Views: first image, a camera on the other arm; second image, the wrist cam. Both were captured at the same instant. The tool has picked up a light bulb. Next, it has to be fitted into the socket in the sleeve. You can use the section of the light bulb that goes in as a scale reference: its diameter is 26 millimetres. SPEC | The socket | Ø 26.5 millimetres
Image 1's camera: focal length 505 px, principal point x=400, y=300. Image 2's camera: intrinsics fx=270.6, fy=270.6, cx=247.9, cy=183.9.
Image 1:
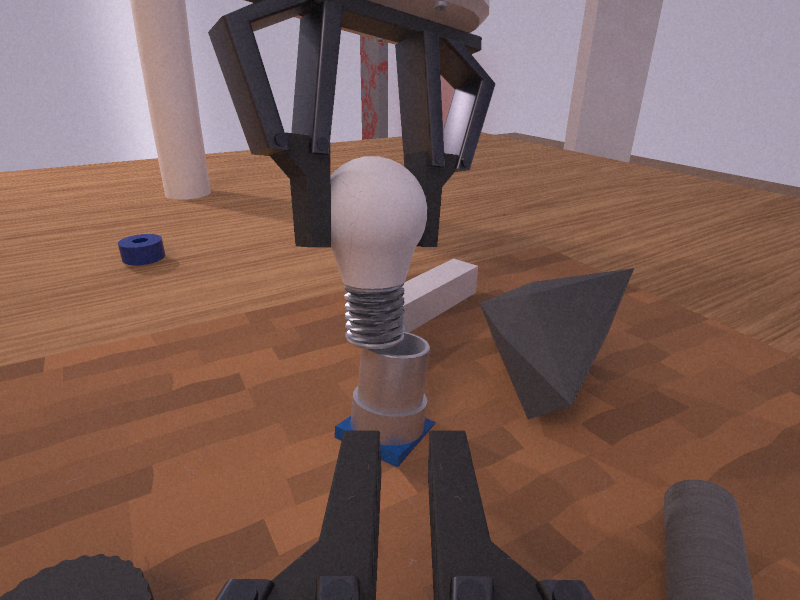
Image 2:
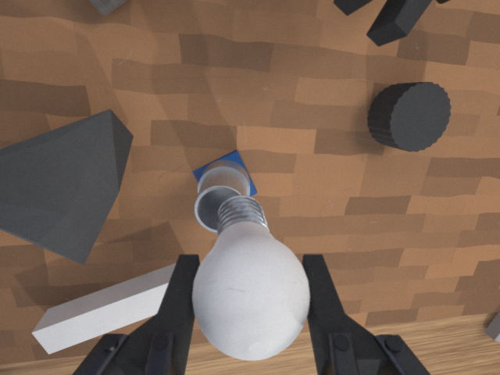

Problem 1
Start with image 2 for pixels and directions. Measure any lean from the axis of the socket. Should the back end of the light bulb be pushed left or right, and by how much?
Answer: Left, 5°
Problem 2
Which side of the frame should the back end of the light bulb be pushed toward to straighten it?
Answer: Left
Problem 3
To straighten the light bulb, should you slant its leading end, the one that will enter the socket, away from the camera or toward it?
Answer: away
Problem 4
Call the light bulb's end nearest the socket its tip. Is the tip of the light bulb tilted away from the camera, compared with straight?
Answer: No
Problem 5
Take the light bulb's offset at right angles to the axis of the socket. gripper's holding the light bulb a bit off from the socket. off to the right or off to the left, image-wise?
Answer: to the right
